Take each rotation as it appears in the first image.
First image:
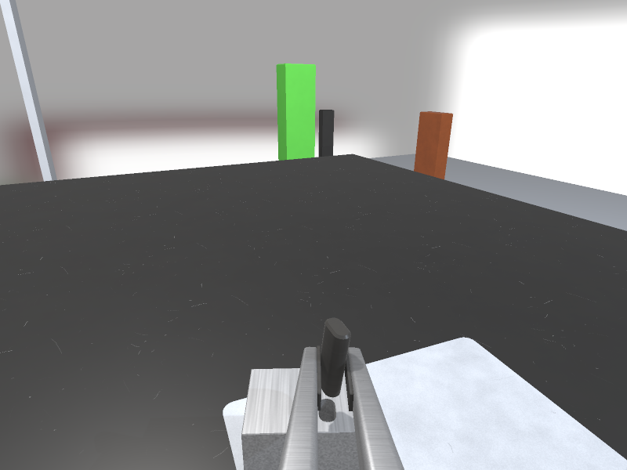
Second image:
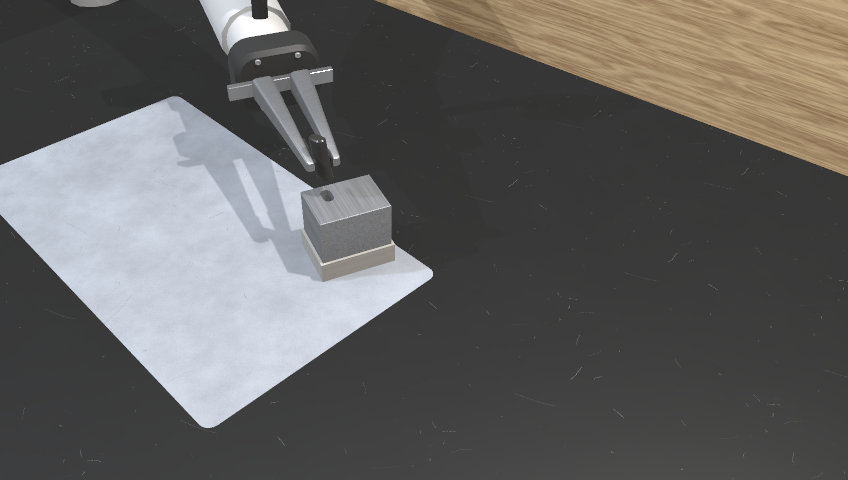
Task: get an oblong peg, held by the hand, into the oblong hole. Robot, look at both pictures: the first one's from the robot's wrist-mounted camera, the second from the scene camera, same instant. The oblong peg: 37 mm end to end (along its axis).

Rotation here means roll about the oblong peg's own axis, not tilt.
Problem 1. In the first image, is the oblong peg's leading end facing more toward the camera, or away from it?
Away
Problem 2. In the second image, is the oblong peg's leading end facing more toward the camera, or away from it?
Away
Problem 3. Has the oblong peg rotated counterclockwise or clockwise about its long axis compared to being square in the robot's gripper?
Counterclockwise
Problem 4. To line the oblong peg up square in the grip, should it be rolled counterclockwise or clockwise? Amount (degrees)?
Clockwise, 27°
